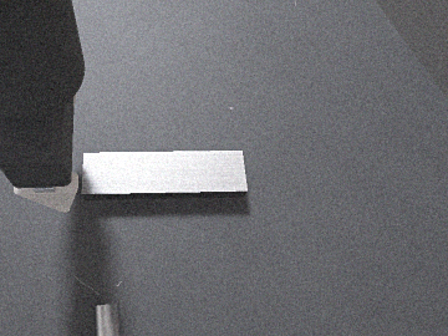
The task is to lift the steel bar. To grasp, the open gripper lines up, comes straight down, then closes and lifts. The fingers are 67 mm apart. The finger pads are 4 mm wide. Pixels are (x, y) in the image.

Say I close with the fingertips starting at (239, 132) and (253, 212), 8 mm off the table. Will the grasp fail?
Yes
